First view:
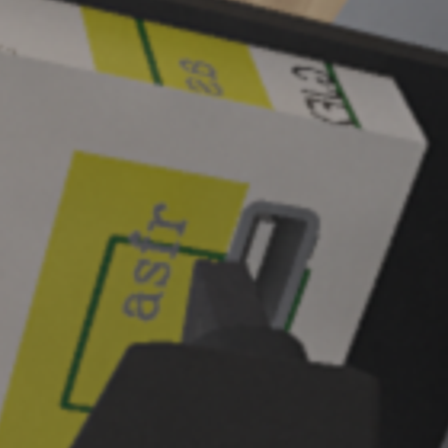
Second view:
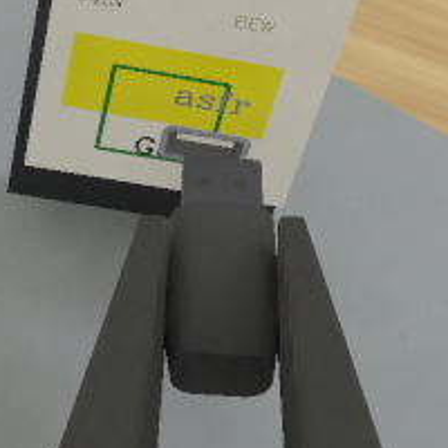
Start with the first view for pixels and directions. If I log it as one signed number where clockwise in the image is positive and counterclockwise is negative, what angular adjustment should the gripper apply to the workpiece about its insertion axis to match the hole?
7°
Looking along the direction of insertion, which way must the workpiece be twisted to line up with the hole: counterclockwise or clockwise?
clockwise
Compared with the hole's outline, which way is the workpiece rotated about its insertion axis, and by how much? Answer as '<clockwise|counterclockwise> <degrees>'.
counterclockwise 7
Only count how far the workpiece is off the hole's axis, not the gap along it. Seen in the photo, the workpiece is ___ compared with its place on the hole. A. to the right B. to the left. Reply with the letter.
B
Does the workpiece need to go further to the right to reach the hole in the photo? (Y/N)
Y
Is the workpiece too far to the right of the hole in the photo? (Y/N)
N
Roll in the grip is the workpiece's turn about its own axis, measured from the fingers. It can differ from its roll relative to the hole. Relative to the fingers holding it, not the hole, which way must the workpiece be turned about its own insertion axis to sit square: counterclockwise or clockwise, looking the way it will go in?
Counterclockwise
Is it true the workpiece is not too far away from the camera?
Yes
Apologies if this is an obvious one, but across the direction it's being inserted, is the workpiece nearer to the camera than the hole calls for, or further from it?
nearer
